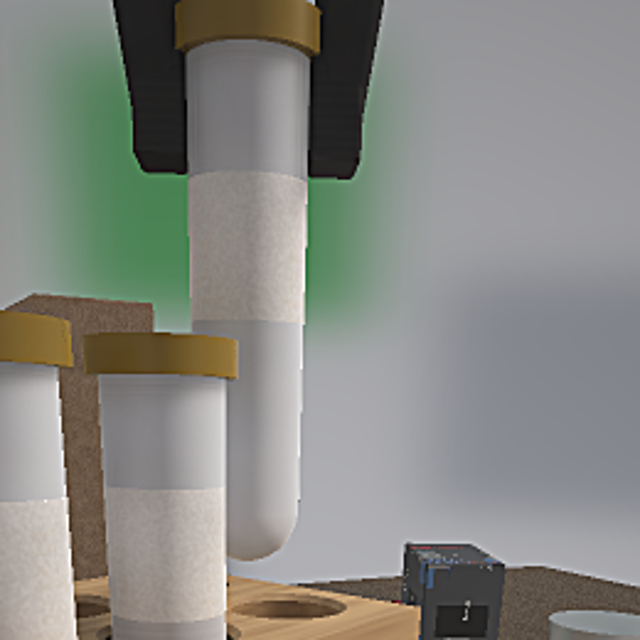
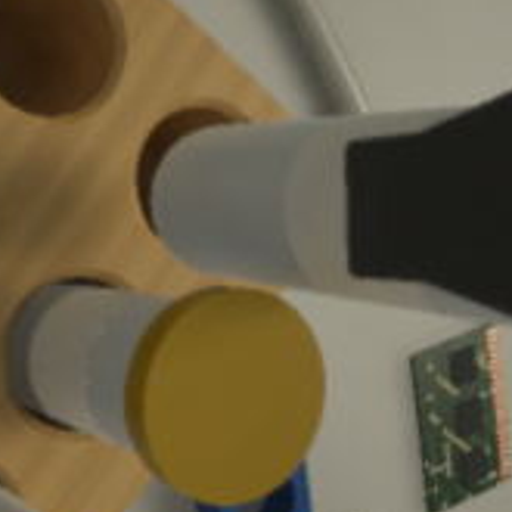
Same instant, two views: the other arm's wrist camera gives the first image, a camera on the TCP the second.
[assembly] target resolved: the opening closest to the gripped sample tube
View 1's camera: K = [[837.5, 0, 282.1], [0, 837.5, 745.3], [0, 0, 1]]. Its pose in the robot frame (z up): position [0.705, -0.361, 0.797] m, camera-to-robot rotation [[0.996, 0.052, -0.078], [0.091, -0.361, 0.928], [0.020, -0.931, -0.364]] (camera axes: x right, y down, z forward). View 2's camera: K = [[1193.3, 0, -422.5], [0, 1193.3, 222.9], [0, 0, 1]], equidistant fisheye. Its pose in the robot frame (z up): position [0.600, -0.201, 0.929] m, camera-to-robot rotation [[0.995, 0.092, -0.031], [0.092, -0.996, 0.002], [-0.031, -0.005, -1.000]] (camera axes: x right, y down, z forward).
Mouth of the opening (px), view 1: (284, 605)
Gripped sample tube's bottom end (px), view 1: (246, 559)
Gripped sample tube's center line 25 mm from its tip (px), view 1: (246, 428)
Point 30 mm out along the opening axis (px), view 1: (287, 455)
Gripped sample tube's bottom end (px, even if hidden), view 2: (189, 200)
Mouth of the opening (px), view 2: (205, 181)
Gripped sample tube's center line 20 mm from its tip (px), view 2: (258, 202)
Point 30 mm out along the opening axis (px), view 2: (307, 172)
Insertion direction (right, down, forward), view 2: [0.03, 0.00, 1.00]
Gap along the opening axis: 10.0 mm
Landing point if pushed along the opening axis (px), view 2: (160, 201)
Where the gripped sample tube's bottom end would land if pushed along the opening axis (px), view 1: (246, 607)

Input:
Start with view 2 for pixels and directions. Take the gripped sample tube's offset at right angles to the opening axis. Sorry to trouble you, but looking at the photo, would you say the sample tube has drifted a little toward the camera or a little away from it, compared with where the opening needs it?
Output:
toward

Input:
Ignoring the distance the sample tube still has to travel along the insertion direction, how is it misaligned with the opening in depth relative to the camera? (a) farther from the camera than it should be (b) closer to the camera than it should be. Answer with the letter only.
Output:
b

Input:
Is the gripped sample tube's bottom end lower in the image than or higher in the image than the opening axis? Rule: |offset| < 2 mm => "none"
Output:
Lower

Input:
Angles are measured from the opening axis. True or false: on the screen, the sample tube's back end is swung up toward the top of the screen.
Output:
False

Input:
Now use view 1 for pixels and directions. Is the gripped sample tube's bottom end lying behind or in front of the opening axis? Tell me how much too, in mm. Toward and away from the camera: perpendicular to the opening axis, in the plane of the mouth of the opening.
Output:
In front, 3.0 mm

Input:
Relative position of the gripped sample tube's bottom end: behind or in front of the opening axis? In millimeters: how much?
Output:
In front, 3.0 mm

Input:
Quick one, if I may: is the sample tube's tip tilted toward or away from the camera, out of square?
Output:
Away

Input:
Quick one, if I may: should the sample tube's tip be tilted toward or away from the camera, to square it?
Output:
Toward
